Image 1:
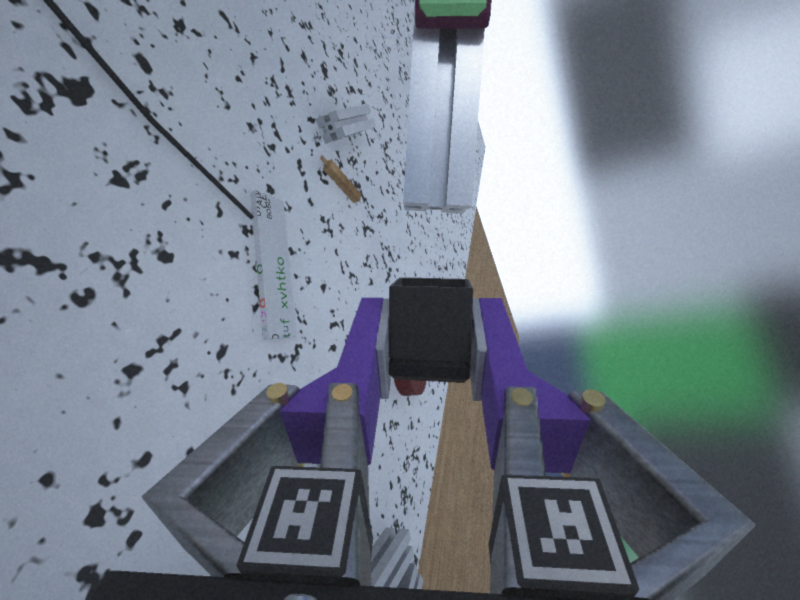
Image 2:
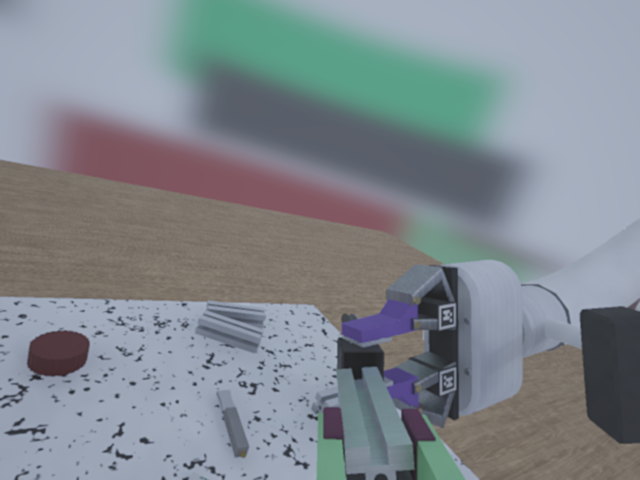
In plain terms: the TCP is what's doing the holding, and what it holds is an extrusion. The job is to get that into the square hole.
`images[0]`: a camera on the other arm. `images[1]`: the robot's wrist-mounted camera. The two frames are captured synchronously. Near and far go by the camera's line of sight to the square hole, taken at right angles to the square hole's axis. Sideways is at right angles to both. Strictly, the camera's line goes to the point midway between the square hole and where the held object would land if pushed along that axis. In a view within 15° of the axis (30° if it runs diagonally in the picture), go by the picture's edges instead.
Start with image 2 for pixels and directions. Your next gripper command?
Swing the extrusion's tail end 2° right and 3° farther from the camera, pivoting on its tip. Turn it 5° clockwise, as seen from its tail end. Shift the extrusion 0.6 cm right and 0.3 cm farther from the camera. Then push it straight in.
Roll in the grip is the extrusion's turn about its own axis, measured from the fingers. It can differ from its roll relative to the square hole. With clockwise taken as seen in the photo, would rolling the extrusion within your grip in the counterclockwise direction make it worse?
Yes
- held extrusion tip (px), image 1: [435, 208]
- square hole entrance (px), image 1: [432, 282]
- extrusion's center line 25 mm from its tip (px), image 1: [440, 127]
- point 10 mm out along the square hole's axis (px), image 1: [432, 249]
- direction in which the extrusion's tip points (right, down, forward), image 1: [-0.06, 0.99, 0.08]
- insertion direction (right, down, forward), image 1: [-0.01, 0.99, 0.13]
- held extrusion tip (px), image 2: [357, 388]
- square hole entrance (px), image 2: [362, 371]
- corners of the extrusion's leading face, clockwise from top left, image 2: [336, 369], [376, 366], [379, 408], [338, 410]
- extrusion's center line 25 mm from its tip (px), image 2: [363, 411]
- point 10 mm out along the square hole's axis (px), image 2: [366, 378]
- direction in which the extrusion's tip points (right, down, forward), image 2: [0.01, 0.03, 1.00]
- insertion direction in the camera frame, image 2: [-0.05, -0.01, 1.00]
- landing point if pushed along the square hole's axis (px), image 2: [351, 371]
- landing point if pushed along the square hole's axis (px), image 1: [433, 279]
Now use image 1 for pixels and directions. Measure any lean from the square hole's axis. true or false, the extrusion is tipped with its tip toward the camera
true
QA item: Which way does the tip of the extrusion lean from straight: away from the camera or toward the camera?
The tip leans 3° toward the camera.
